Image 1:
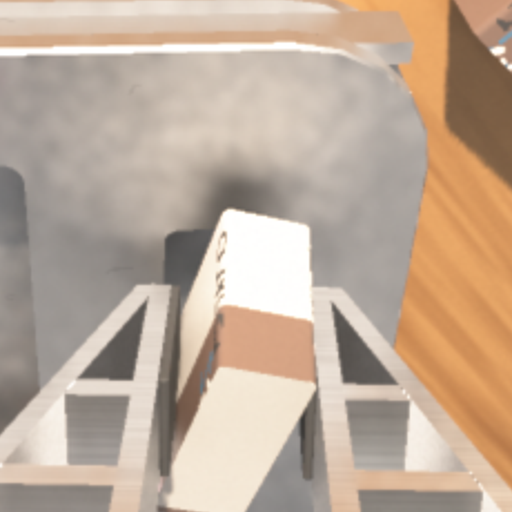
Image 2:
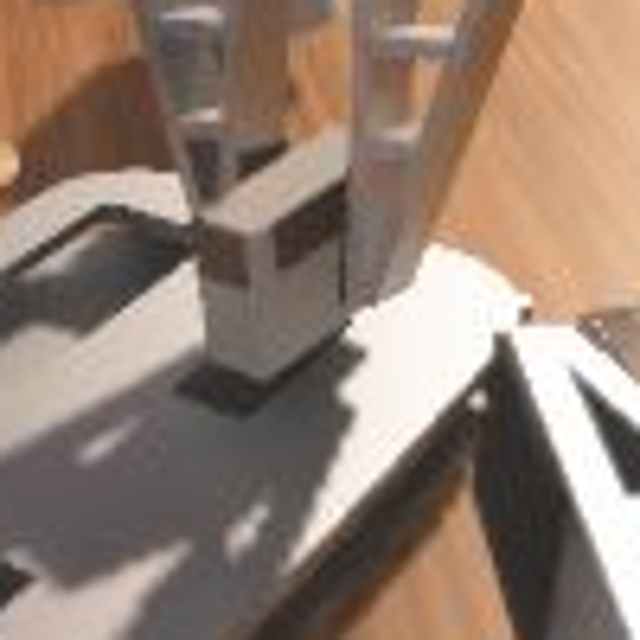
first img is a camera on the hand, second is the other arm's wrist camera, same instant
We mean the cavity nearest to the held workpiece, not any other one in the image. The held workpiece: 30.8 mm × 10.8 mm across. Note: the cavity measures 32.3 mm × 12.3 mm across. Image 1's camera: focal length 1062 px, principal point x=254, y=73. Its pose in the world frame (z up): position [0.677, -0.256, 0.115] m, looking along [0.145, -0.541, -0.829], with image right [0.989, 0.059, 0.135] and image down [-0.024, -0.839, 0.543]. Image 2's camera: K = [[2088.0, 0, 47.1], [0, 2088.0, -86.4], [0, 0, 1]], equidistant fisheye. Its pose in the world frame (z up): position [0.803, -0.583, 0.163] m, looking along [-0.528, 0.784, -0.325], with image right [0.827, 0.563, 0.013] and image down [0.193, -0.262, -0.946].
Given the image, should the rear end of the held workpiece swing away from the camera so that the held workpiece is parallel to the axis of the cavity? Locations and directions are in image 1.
no

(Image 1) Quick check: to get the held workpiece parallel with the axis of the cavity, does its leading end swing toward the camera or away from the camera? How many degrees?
6° away

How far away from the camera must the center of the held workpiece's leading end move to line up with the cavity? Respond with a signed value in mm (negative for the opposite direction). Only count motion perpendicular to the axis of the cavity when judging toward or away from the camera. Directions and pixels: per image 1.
7.0

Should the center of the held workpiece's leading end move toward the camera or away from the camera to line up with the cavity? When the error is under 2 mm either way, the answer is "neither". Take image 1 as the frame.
away

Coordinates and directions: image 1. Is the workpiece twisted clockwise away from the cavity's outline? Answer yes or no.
Yes

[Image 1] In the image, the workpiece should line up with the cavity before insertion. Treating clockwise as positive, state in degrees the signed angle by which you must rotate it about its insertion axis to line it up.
-13°

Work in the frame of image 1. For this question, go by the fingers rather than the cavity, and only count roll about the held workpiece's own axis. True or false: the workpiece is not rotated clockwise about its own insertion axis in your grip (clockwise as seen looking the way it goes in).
False

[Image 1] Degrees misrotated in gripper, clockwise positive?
+15°

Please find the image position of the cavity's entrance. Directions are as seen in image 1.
x=208, y=320

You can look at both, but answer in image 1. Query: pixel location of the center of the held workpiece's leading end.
x=233, y=296

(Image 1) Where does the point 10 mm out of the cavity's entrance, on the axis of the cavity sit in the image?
x=216, y=378

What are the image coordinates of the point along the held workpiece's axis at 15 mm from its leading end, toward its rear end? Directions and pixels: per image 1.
x=230, y=398

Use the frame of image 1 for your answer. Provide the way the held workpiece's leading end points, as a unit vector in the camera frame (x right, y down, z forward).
[0.01, -0.64, 0.77]

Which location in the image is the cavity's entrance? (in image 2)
x=265, y=355

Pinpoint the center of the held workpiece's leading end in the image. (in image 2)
x=308, y=316

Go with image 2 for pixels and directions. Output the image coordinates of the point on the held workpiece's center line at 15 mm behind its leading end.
x=297, y=224

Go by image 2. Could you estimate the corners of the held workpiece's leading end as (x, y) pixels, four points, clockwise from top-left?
x=205, y=358, x=349, y=257, x=407, y=276, x=264, y=381

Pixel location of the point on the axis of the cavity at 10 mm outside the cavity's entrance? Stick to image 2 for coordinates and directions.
x=270, y=292

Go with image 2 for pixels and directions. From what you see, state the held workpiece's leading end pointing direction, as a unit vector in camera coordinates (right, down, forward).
[0.16, 0.93, 0.34]

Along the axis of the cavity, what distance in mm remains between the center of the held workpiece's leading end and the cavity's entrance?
3.3 mm

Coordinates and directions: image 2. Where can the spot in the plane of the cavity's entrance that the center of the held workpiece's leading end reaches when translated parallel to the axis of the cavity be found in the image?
x=307, y=337

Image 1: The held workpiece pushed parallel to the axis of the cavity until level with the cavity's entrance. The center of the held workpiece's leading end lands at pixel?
x=230, y=278
